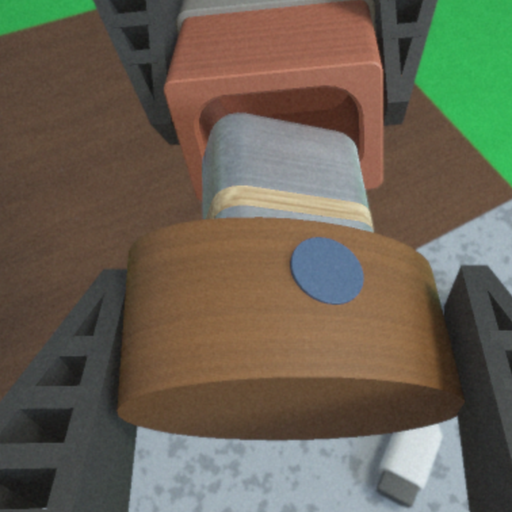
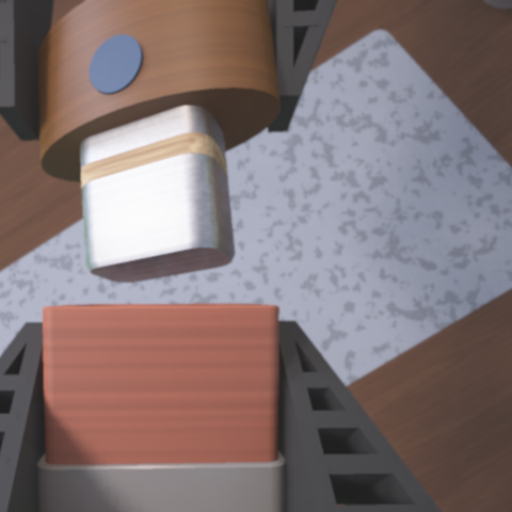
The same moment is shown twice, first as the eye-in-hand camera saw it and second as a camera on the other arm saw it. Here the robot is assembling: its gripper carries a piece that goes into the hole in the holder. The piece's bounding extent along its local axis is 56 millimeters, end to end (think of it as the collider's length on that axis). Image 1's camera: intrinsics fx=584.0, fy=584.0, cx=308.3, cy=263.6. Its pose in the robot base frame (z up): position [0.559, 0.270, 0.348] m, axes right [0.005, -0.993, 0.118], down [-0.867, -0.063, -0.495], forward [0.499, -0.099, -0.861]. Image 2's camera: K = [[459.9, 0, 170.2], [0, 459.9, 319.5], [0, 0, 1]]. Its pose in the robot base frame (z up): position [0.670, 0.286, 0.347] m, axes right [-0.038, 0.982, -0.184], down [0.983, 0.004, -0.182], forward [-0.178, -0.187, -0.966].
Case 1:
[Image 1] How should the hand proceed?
Swing the piece's rear end 5° to the left and 10° toward the viewer, pivoting on its tip. Turn it 25° anticlockwise, as seen from its rear end. Move the piece 3 mm away from the viewer. Then guide it straight in.
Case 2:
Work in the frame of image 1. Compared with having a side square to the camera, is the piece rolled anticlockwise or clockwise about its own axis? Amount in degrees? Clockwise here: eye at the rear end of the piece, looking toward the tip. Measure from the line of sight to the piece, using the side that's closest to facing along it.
clockwise, 22°
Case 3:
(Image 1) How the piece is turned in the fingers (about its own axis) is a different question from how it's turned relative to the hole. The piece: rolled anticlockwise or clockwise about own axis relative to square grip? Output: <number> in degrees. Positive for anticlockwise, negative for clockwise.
-20
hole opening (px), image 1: (280, 140)
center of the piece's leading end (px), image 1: (279, 152)
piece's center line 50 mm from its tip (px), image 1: (302, 375)
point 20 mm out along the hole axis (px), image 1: (279, 198)
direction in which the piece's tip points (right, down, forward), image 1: [-0.10, -0.84, 0.53]
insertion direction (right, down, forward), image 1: [-0.02, -0.73, 0.68]
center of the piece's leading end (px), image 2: (161, 267)
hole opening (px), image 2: (161, 304)
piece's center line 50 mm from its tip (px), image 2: (145, 59)
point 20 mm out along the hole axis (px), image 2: (160, 214)
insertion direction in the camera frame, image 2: [0.01, 1.00, 0.05]
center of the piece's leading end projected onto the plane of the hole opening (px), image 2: (161, 305)
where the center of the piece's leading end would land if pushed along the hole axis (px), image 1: (279, 130)
